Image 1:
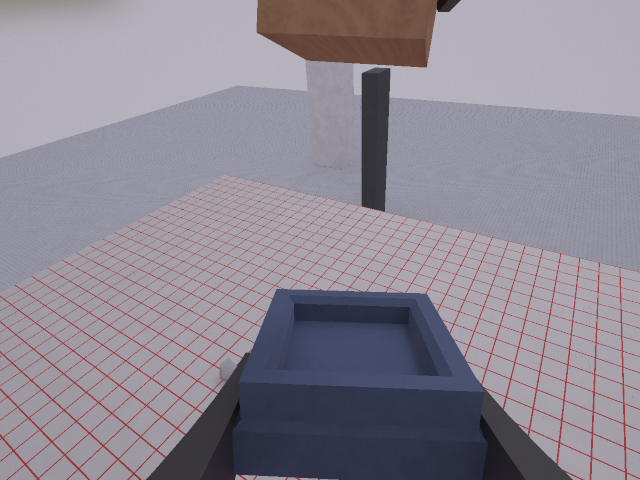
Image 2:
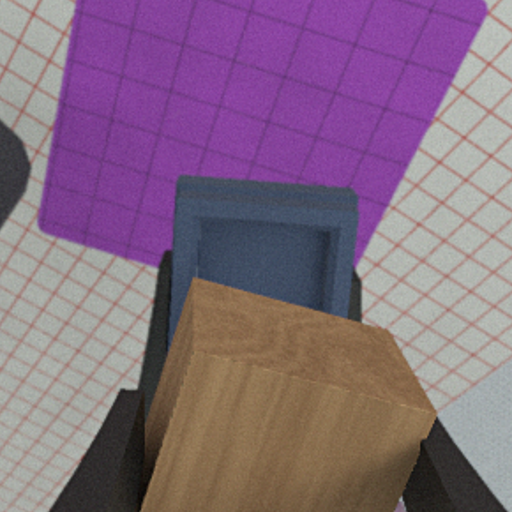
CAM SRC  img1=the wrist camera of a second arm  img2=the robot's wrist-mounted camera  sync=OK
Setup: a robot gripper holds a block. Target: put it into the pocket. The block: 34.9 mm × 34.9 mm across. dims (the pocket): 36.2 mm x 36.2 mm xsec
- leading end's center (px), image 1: (352, 52)
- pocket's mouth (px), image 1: (354, 327)
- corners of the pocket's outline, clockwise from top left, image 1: (294, 297), (410, 301), (441, 370), (276, 364)
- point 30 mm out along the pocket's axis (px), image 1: (359, 216)
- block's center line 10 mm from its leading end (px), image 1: (358, 5)
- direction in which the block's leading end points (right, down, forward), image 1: [-0.09, 0.95, 0.31]
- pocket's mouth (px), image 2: (260, 290)
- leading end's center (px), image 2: (260, 391)
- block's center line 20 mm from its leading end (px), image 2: (274, 473)
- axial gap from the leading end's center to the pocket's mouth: 6.88 cm
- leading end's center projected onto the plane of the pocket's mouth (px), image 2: (253, 257)
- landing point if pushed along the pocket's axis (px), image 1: (344, 311)
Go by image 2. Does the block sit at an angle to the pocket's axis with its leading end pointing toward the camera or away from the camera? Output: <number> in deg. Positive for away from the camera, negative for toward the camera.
-3
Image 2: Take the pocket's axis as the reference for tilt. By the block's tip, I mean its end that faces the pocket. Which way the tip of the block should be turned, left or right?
It should be turned to the right.
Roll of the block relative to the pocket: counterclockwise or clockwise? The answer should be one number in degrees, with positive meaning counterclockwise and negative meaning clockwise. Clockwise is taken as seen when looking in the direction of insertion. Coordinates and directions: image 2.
-13
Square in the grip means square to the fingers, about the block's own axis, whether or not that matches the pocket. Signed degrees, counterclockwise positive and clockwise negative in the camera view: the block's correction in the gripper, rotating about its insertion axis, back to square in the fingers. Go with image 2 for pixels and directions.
16°
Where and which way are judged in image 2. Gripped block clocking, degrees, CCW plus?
-16°
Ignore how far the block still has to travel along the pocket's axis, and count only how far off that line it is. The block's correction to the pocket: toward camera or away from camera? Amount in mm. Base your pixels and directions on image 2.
Away from camera, 9.7 mm.
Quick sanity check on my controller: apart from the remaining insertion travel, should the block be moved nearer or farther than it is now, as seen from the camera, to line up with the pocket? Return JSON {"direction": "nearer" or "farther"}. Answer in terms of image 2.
{"direction": "farther"}
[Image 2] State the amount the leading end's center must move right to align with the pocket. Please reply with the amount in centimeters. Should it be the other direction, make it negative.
0.13
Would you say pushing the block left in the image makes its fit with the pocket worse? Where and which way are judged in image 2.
Yes
